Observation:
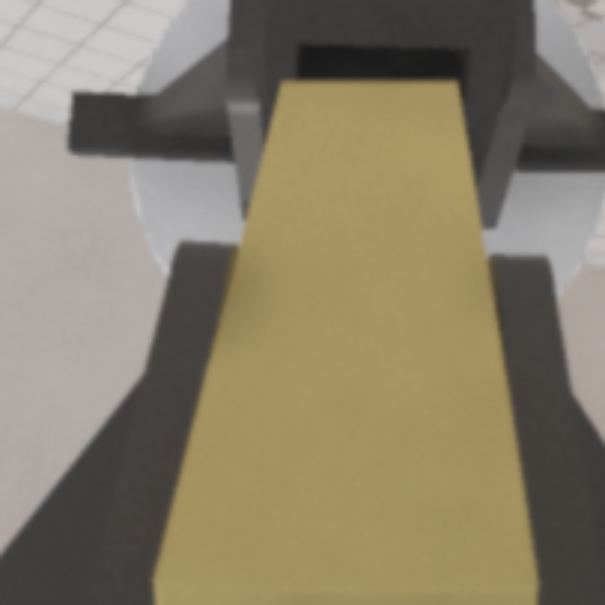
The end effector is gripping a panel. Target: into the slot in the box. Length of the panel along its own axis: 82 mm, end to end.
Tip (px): (369, 108)
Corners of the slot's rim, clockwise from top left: (297, 43), (470, 49), (466, 102), (296, 97)
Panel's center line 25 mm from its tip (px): (365, 199)
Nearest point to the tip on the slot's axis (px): (383, 99)
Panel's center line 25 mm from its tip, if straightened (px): (369, 238)
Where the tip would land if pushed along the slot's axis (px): (369, 83)

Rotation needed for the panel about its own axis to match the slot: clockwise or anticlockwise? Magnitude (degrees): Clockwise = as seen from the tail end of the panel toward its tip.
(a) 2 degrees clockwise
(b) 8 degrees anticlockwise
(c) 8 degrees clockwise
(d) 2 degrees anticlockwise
a

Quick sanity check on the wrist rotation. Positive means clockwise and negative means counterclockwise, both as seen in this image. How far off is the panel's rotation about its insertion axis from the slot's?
-2°

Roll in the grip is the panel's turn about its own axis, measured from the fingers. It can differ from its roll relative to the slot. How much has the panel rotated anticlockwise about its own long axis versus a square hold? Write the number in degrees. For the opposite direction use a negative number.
2

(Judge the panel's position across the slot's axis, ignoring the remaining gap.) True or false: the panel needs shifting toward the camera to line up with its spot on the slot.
True

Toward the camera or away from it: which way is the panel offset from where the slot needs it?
Away

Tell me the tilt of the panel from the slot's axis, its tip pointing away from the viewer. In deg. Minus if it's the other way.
10

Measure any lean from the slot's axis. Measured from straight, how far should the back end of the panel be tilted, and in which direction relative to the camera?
10°, away from the camera

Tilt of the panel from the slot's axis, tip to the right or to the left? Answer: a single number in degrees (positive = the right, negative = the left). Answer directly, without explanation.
1
